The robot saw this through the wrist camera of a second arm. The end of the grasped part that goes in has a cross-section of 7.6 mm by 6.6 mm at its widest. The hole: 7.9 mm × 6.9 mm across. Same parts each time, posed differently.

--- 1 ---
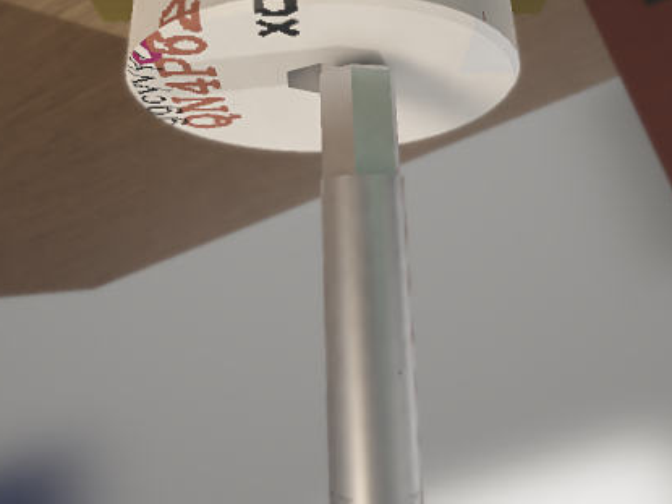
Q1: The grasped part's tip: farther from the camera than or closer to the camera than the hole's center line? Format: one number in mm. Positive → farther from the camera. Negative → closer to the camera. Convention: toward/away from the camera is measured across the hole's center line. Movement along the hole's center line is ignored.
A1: -3.9
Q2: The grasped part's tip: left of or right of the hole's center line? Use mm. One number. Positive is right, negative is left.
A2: 3.6
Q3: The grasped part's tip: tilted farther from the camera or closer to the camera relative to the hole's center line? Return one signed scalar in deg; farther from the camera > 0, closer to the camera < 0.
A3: -10
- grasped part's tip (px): x=357, y=72
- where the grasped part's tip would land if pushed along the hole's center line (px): x=357, y=62
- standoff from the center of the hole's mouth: 1.0 mm

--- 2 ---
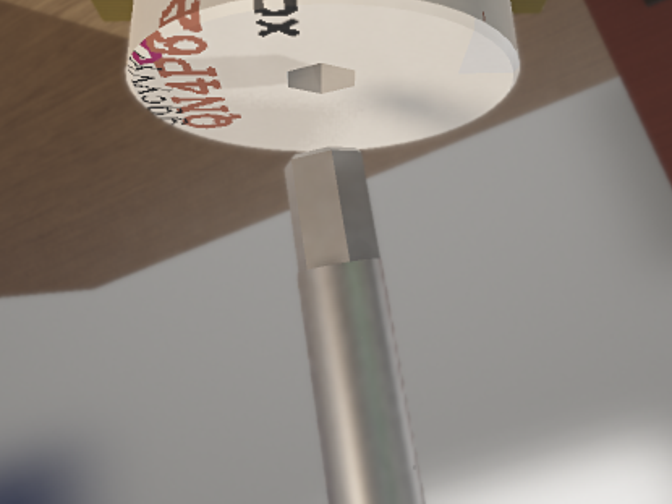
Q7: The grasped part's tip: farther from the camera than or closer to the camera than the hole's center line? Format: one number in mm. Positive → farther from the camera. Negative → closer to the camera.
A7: -1.8
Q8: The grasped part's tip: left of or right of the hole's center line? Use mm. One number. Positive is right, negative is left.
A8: -0.1
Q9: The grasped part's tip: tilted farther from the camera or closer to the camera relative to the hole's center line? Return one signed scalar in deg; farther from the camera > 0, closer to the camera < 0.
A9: -5
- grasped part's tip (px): x=321, y=155
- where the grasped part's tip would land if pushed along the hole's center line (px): x=320, y=72
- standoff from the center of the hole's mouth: 8.5 mm

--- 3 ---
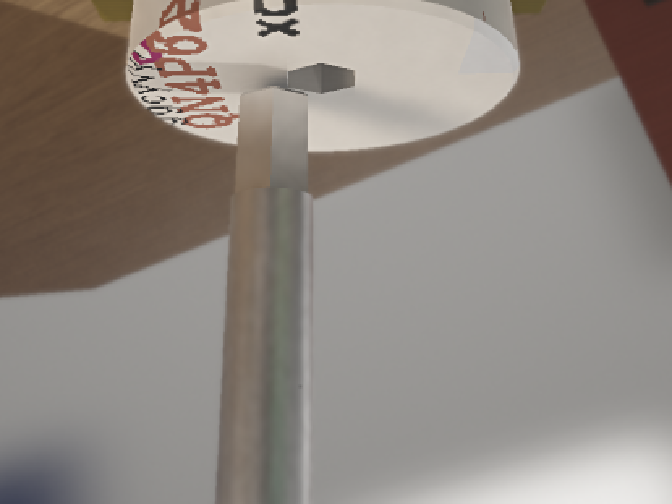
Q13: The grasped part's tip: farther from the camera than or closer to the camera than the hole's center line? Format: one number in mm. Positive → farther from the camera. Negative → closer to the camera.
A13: 0.2
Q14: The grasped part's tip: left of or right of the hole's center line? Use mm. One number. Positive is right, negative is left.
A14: -4.6
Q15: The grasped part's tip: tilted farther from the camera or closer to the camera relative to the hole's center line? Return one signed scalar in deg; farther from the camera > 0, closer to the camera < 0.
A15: 0
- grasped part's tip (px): x=274, y=98
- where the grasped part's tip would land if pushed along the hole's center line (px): x=274, y=80
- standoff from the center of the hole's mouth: 2.0 mm

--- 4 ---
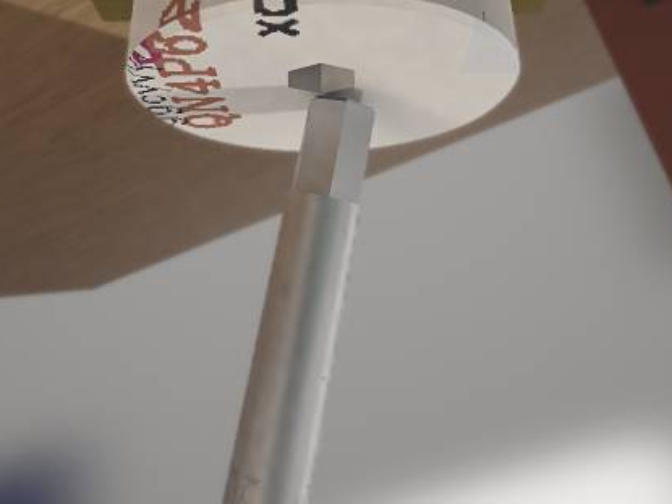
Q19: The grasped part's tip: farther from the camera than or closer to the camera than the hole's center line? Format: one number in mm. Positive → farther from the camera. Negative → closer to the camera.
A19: 4.6
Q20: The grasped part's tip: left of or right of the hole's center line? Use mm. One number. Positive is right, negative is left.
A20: 2.1
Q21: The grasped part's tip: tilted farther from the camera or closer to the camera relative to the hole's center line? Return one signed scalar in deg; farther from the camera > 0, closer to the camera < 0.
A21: -8
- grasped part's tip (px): x=342, y=104
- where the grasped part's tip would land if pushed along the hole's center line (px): x=342, y=95
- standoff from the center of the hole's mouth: 1.0 mm

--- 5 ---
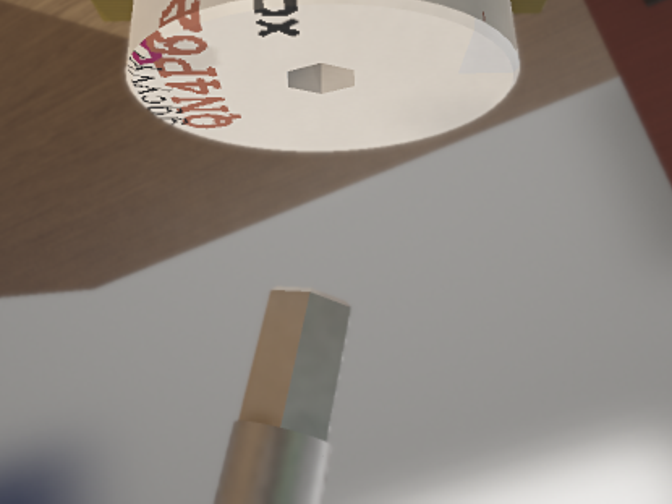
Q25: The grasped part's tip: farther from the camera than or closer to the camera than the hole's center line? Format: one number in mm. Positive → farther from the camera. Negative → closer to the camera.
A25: -4.1
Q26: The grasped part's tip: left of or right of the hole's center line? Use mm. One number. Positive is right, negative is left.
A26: -1.1
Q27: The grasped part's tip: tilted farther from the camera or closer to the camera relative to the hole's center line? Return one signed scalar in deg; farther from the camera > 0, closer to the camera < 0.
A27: 7
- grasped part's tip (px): x=312, y=299
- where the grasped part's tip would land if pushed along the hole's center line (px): x=309, y=62
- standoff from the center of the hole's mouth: 21.4 mm
